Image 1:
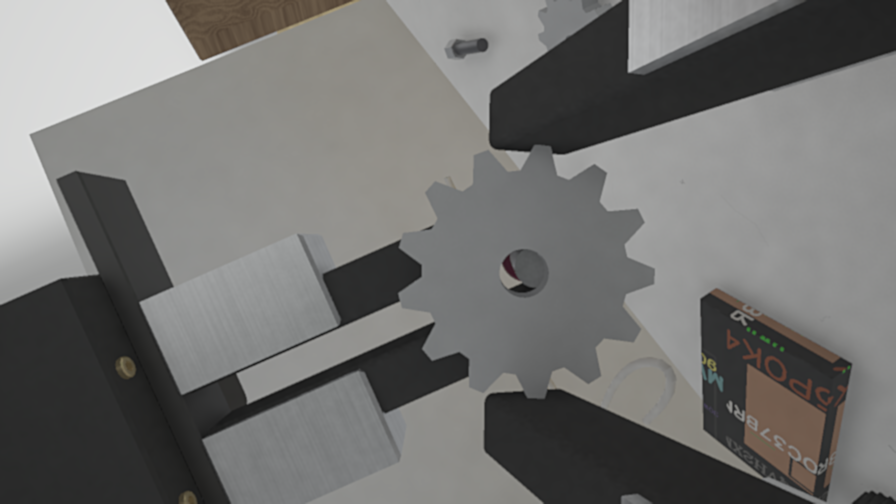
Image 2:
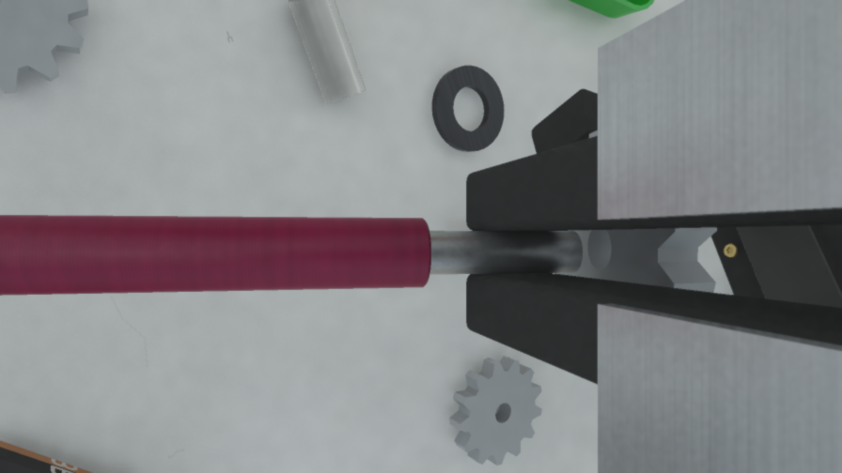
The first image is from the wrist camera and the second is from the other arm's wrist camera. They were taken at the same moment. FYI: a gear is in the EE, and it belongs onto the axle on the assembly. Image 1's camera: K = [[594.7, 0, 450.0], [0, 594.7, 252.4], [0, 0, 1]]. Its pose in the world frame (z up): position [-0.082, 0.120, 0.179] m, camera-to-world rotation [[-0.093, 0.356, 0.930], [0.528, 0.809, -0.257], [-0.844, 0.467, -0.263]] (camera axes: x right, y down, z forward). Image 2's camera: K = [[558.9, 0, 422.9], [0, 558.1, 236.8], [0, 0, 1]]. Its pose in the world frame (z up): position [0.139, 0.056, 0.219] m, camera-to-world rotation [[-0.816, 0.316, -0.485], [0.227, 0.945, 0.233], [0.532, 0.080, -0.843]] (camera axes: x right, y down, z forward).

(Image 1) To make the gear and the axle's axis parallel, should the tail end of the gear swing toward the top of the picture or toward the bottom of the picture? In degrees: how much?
1 degree down
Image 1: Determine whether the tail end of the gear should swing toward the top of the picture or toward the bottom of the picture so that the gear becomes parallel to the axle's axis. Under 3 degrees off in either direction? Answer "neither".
neither
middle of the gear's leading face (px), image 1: (521, 270)
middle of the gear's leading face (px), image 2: (599, 247)
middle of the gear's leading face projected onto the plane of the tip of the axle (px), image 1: (520, 268)
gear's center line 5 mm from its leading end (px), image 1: (523, 272)
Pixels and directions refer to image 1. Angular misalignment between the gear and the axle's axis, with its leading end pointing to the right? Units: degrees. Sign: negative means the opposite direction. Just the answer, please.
0
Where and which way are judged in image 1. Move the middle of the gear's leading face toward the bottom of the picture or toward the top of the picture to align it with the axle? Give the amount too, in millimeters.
0.5 mm up
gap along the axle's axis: 4.8 mm
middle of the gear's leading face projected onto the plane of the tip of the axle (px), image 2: (579, 247)
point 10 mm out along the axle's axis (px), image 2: (611, 251)
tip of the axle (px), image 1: (535, 266)
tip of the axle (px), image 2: (572, 251)
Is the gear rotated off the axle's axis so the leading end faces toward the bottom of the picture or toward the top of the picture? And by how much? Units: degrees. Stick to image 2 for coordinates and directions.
1 degree down
